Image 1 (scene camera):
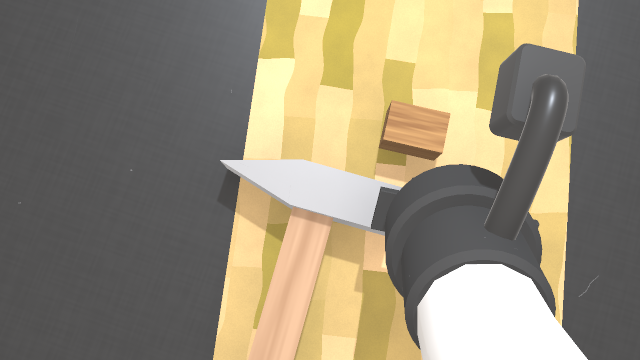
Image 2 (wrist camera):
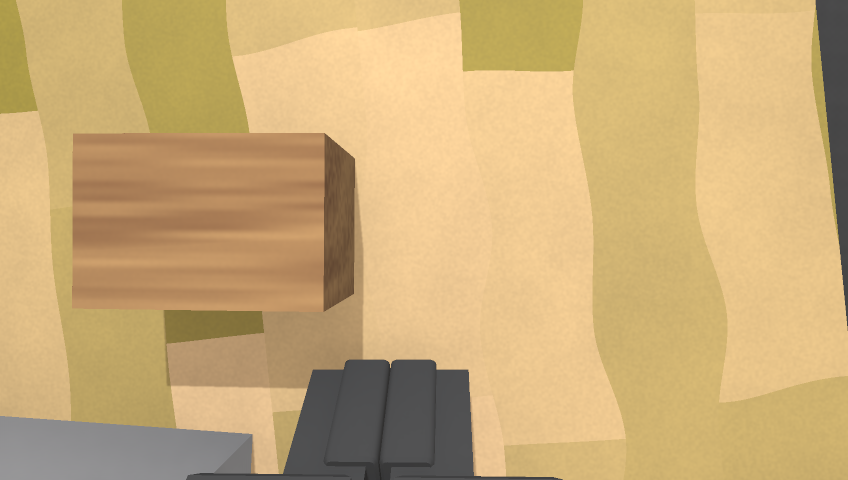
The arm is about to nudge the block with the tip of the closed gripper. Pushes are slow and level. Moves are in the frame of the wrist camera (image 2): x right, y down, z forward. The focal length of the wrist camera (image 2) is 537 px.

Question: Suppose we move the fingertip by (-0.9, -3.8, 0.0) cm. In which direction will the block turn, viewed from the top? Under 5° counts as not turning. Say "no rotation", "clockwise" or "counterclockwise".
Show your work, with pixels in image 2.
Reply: The push goes from (393, 396) to (341, 182).
In image 2, it goes mostly up.
The center of mass is at (231, 223). Projected to the push's height, it's at (247, 224).
The push's line passes right of the center of mass.
Pushing up, right of the center of mass, turns it counterclockwise.
Answer: counterclockwise

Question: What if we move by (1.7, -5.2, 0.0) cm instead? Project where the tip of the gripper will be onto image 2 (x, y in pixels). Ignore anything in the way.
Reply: (487, 101)

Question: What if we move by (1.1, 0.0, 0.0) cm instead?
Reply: (455, 396)
